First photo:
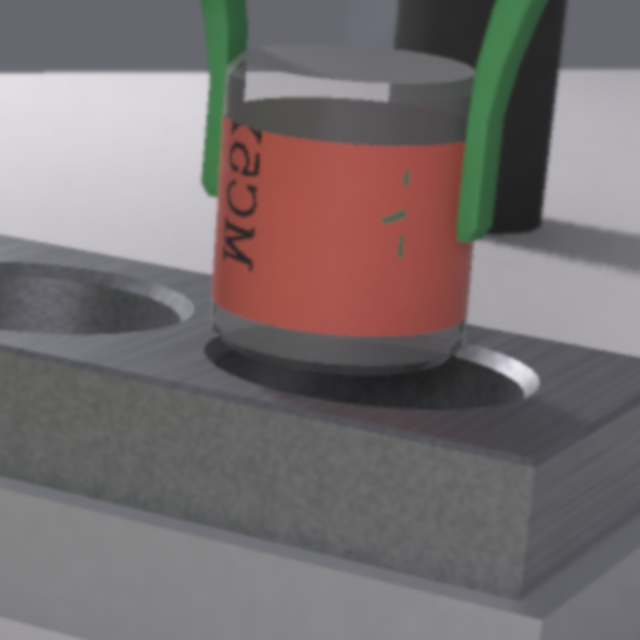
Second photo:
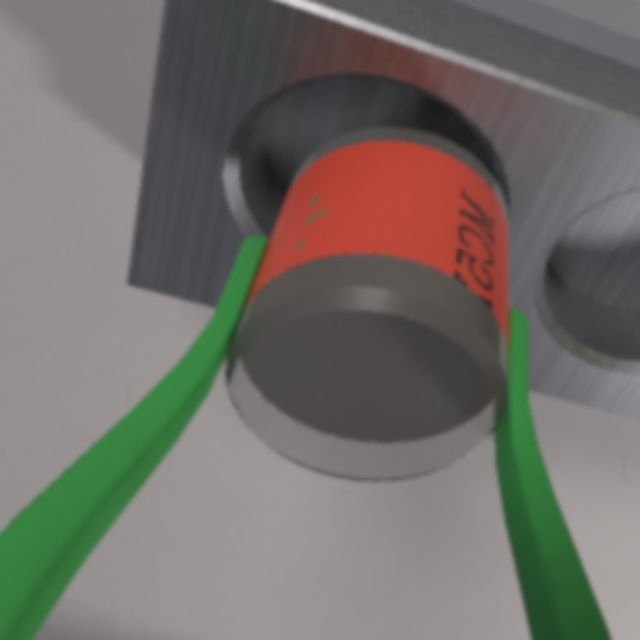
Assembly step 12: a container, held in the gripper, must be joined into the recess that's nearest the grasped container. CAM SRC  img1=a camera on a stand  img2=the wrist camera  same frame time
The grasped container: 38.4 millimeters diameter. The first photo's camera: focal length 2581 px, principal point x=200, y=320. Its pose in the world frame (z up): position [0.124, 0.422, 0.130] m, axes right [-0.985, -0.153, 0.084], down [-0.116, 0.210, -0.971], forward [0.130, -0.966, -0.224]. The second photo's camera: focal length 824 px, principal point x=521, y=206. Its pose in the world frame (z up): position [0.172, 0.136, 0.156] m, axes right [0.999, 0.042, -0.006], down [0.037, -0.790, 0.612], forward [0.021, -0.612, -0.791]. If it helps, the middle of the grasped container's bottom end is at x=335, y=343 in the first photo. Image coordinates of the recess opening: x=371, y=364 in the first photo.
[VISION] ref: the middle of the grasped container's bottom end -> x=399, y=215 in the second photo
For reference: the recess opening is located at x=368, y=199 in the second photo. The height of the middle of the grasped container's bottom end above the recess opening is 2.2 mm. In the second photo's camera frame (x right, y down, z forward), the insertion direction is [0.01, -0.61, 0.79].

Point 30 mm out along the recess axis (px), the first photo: x=391, y=167
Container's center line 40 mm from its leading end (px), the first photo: x=356, y=80
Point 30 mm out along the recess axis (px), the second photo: x=337, y=321
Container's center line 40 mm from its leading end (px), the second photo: x=368, y=388
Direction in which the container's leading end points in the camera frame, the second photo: [-0.01, -0.59, 0.81]
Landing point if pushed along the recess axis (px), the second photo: x=401, y=207
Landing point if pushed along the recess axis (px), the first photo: x=334, y=357
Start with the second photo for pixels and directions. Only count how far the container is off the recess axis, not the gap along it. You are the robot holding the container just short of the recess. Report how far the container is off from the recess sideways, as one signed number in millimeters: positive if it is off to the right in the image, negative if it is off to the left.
+6 mm
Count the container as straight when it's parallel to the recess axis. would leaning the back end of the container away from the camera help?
yes
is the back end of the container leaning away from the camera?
no
